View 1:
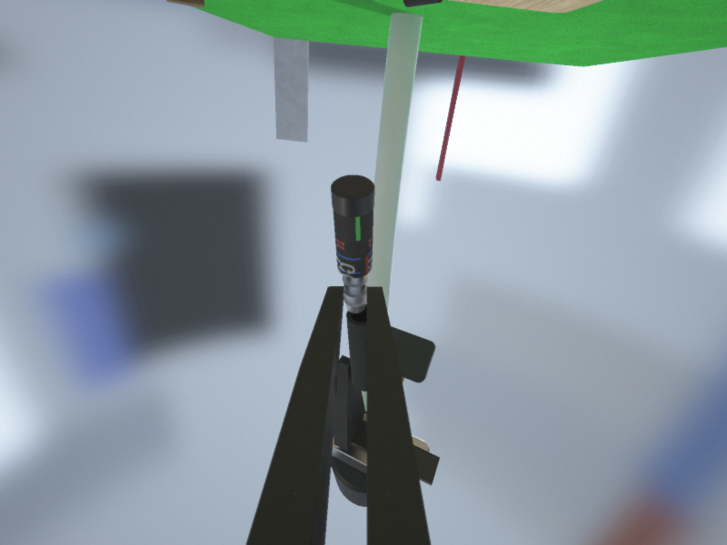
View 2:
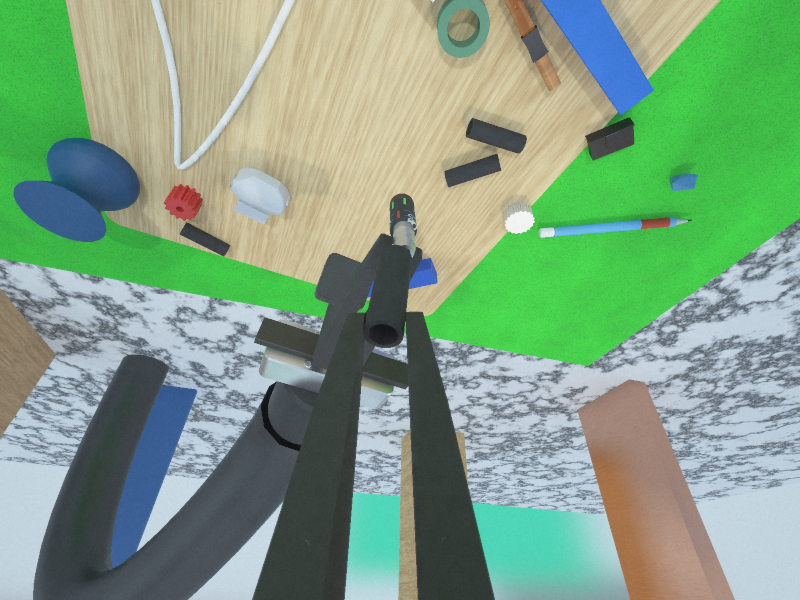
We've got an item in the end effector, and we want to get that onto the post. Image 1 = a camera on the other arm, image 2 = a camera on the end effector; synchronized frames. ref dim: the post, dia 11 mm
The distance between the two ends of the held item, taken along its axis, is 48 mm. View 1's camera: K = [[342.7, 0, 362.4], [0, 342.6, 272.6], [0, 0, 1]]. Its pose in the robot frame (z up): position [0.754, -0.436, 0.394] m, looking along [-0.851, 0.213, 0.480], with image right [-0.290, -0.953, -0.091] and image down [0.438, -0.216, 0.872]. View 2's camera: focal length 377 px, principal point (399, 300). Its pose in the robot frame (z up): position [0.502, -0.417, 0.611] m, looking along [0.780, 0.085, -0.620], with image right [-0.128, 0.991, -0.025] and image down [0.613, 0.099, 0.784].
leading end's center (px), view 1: (362, 313)
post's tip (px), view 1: (355, 306)
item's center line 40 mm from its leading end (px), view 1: (365, 369)
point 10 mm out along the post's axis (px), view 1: (356, 319)
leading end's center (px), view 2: (395, 257)
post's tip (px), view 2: (404, 253)
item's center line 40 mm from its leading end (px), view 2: (385, 318)
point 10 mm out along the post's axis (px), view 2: (405, 263)
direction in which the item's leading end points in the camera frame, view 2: [0.09, -0.67, 0.73]
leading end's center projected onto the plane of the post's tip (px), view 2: (395, 256)
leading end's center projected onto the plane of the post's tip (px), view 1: (362, 311)

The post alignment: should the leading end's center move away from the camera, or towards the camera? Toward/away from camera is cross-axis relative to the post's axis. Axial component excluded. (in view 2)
towards

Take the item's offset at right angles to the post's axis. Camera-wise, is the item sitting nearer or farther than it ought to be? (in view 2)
farther

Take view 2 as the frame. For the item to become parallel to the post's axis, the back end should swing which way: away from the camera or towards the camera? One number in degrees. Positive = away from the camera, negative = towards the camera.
-8.2

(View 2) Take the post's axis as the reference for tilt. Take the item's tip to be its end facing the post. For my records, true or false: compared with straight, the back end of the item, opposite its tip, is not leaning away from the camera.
False

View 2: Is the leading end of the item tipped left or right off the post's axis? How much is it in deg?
right, 6.3°

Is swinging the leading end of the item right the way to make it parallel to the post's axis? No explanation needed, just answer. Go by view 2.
no

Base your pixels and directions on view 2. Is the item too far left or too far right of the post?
left

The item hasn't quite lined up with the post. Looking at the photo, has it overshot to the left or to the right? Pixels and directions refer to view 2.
It has overshot to the left.

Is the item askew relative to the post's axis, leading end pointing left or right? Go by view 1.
left

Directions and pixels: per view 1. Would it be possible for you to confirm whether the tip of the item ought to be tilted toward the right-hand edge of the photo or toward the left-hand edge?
It ought to be tilted toward the right-hand edge.
